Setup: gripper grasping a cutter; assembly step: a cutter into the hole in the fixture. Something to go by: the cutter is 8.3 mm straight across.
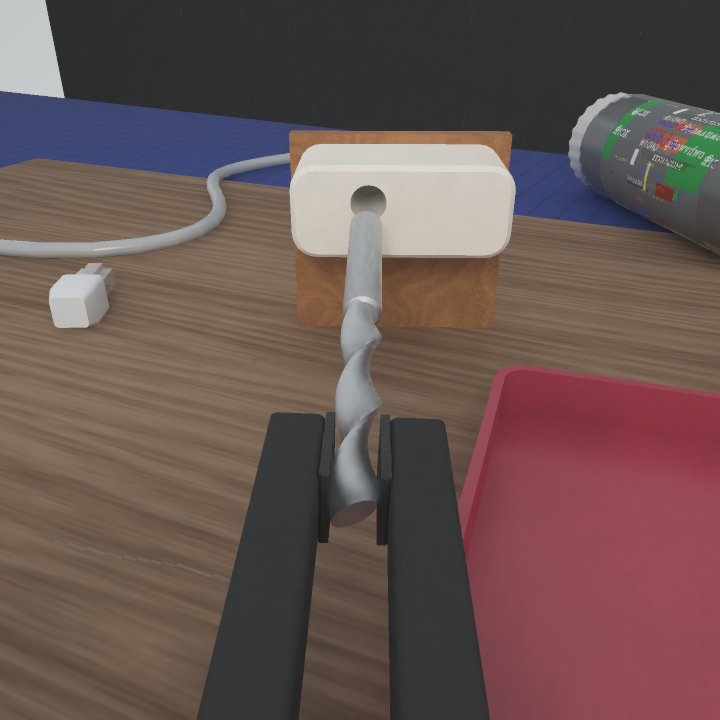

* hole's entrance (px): (368, 203)
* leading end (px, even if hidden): (366, 224)
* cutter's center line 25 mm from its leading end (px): (364, 270)
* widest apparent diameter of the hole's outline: 36 px
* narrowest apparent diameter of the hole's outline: 36 px
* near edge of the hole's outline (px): (369, 185)
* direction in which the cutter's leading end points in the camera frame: [0.03, -0.59, 0.81]
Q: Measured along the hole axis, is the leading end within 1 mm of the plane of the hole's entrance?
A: no
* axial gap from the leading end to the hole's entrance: 10 mm
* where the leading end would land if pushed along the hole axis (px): (366, 213)
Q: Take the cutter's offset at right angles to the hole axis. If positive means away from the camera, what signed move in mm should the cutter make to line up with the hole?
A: -3 mm
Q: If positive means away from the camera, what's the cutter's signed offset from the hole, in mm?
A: +3 mm
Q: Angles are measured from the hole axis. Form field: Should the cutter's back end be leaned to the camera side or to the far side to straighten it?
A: The back end should be leaned 7° to the camera side.
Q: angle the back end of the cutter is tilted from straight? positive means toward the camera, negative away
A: -7°
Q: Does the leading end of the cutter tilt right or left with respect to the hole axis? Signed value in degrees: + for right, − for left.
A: 0
